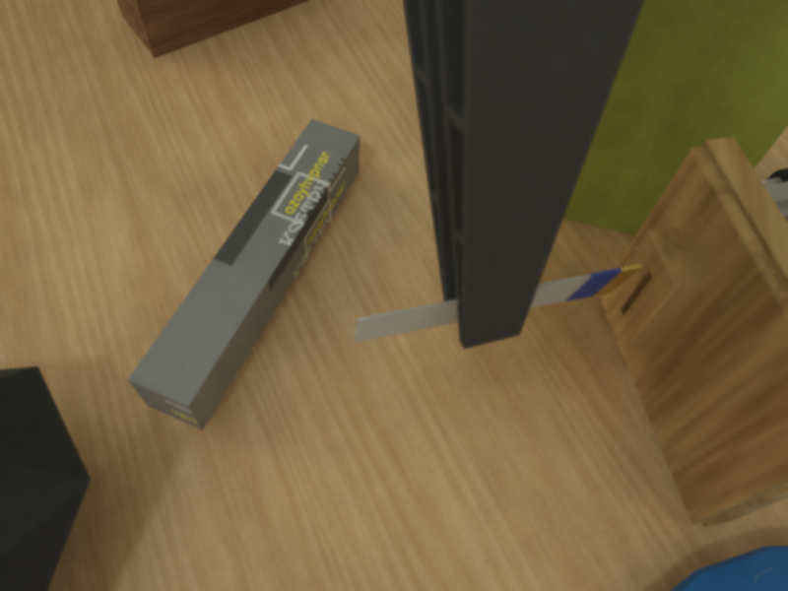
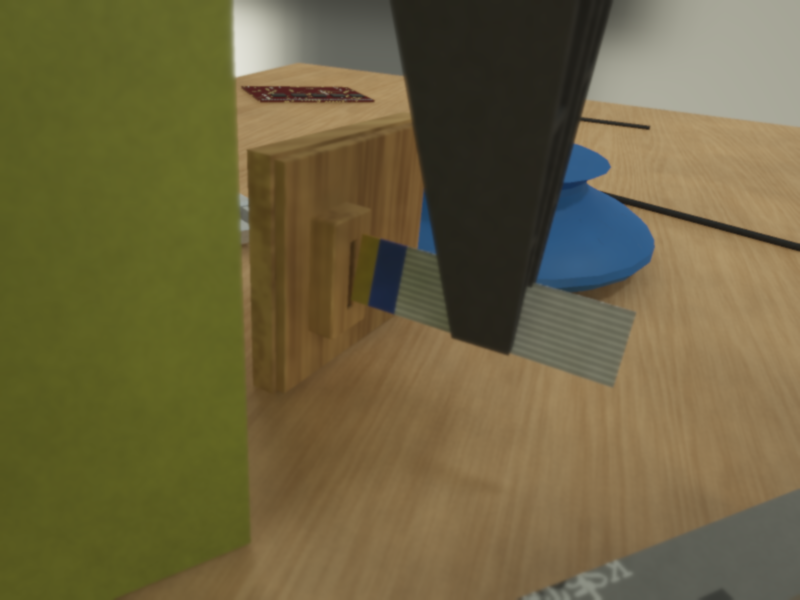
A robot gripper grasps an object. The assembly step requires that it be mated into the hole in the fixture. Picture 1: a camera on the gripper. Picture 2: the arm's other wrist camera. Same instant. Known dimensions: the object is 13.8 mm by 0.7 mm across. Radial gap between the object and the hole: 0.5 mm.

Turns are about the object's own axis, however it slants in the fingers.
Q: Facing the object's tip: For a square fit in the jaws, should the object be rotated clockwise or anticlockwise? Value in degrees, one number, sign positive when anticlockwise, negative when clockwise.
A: -29

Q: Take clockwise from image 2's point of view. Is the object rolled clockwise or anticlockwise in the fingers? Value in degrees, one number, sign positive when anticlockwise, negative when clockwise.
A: -29

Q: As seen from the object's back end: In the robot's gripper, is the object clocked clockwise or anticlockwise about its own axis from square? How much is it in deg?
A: clockwise, 29°
